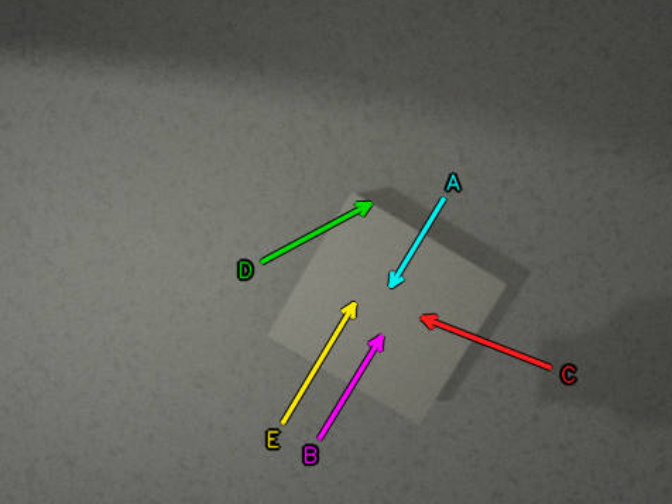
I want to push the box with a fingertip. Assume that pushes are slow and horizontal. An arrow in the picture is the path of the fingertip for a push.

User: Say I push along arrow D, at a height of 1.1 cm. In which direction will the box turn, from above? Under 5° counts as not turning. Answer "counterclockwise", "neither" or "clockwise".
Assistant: clockwise
